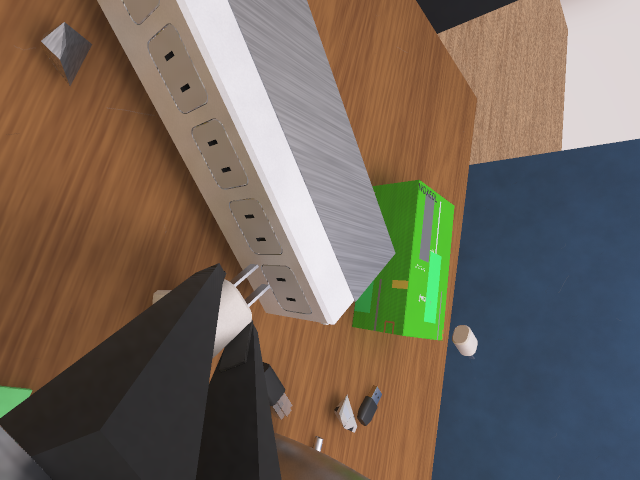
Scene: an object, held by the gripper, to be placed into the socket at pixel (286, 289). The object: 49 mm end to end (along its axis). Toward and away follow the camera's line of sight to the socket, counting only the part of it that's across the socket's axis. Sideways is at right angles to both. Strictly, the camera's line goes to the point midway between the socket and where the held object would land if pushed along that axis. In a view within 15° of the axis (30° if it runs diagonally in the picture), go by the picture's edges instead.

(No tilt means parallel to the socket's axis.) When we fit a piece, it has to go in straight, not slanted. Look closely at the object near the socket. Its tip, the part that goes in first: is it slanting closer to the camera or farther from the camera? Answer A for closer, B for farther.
A
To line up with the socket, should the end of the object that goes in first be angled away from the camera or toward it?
away
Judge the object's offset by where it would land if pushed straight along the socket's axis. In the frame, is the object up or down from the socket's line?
It's up from the line in the frame.
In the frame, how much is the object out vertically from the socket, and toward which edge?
14.1 mm, toward the top edge
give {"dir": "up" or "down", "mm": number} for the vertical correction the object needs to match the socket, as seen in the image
{"dir": "down", "mm": 14.1}
